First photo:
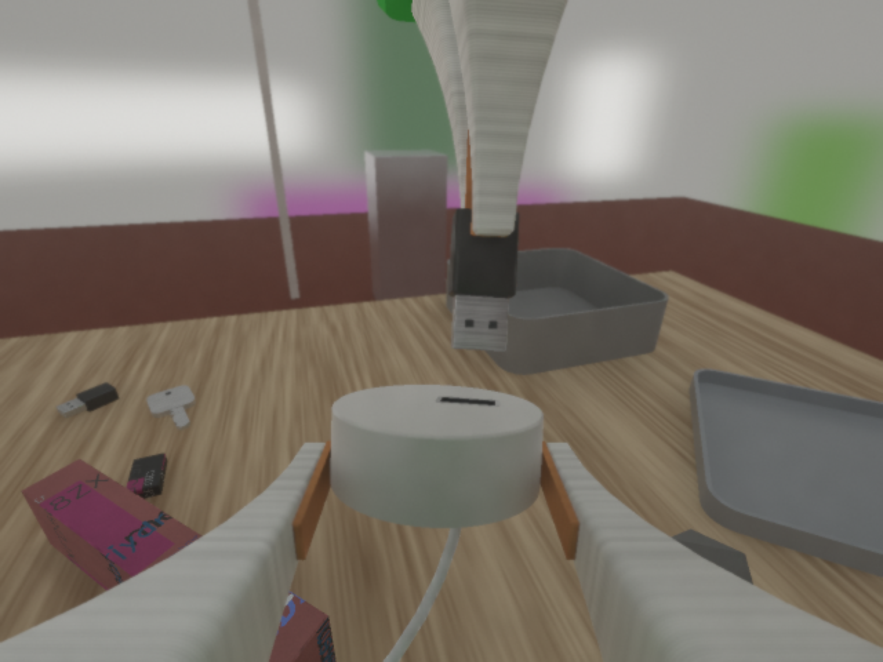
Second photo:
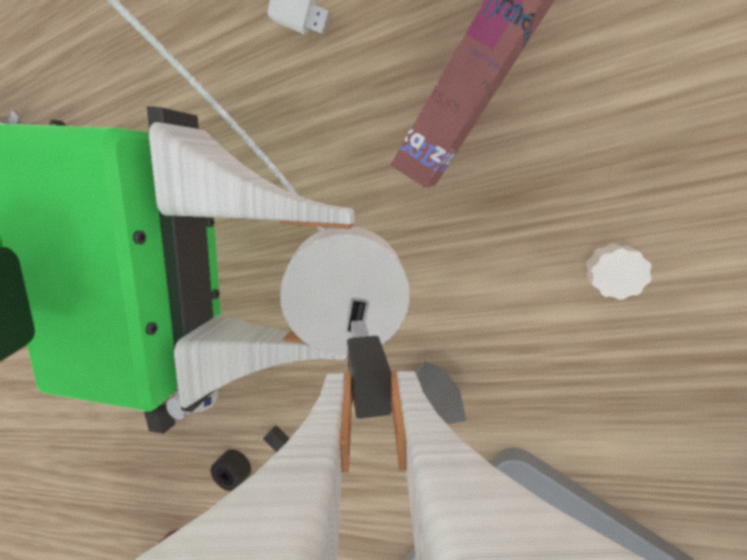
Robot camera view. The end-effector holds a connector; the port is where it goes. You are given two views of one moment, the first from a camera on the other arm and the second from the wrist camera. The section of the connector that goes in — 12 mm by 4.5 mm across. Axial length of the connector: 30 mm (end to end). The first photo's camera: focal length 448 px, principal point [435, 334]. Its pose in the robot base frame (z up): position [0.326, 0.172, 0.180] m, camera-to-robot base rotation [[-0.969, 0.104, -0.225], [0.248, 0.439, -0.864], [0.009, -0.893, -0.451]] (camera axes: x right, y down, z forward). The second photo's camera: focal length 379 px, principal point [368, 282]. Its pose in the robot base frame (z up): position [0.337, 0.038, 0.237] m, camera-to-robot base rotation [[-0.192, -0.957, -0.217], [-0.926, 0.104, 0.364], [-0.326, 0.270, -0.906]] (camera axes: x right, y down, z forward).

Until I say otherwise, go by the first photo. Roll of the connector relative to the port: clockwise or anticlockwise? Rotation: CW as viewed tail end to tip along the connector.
anticlockwise
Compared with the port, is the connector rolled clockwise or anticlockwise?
anticlockwise
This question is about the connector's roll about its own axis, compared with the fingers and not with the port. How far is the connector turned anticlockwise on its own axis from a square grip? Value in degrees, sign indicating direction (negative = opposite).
0
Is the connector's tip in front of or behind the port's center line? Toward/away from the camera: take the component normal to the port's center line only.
behind
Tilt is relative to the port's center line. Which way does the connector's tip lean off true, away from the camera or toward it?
Toward
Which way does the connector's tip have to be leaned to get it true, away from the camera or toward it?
Away
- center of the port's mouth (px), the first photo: [467, 401]
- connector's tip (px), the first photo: [478, 349]
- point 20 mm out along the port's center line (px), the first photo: [471, 313]
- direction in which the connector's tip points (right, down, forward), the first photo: [-0.05, 1.00, -0.01]
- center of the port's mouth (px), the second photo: [356, 317]
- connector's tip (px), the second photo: [358, 337]
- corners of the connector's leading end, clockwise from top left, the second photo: [351, 321], [364, 320], [366, 352], [352, 353]
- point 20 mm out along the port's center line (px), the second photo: [358, 344]
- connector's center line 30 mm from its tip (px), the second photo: [373, 393]
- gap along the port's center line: 12 mm
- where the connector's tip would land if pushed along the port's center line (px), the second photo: [357, 321]
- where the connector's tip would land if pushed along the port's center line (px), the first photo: [475, 401]
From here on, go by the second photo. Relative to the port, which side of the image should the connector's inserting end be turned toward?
Right
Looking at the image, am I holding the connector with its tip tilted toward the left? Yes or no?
Yes
